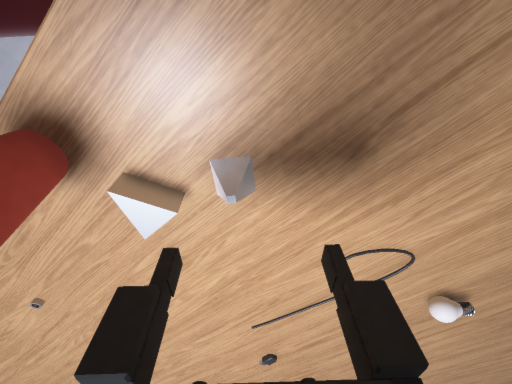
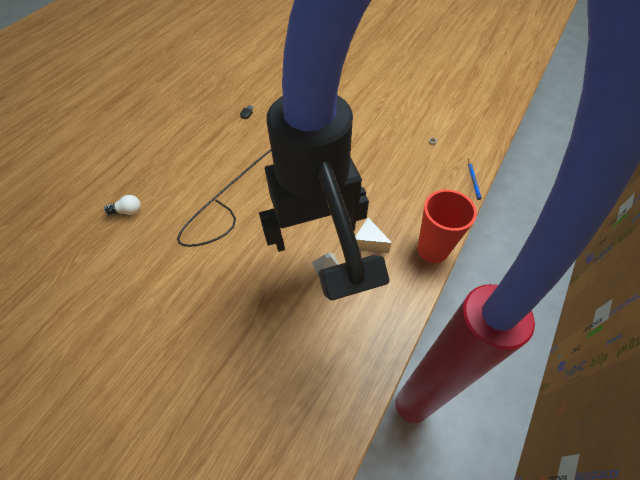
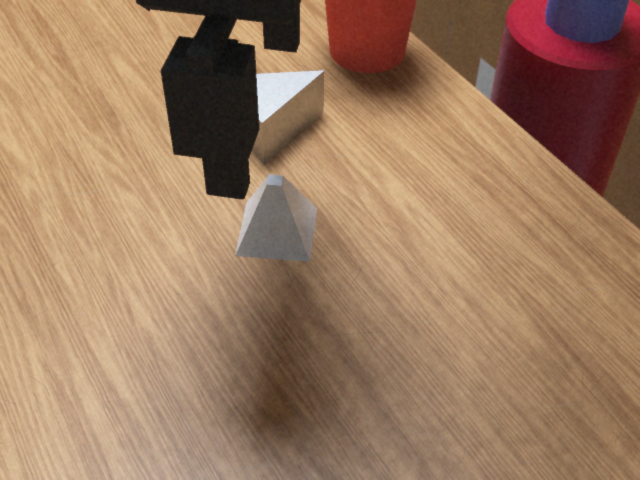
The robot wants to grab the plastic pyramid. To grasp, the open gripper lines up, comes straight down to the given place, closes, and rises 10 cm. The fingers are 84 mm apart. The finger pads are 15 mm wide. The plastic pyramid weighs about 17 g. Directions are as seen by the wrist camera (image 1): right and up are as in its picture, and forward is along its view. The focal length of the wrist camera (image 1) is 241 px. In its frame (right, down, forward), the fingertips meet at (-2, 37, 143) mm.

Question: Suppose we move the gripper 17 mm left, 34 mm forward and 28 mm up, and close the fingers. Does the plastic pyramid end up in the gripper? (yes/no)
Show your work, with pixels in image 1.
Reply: Open fingertips: (171, 205) and (286, 203)
Their height above the table: 42 mm
Way in: clear.
Between the pads: nothing. They close 8 mm short of it.
Answer: no

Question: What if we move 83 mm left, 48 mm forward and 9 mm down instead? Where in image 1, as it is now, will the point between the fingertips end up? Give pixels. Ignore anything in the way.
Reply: (148, 250)

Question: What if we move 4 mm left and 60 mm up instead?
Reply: (244, 153)

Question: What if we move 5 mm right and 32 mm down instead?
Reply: (261, 307)

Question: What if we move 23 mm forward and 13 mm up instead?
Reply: (252, 227)
